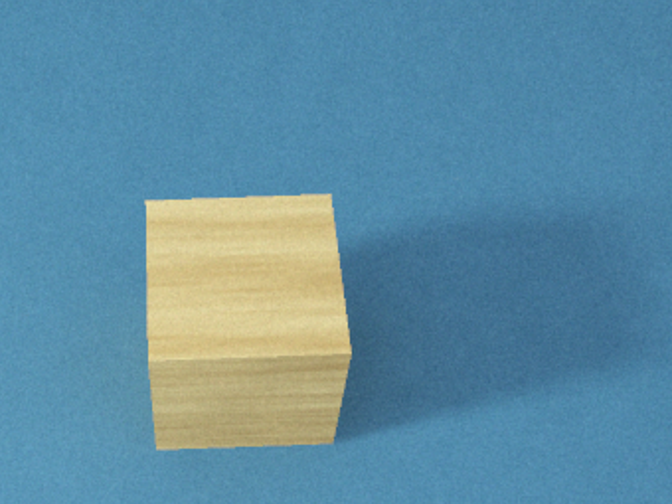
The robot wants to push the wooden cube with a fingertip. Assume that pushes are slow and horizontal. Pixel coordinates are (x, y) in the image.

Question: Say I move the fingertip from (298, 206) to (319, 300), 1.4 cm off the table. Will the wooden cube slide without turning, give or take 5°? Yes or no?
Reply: No
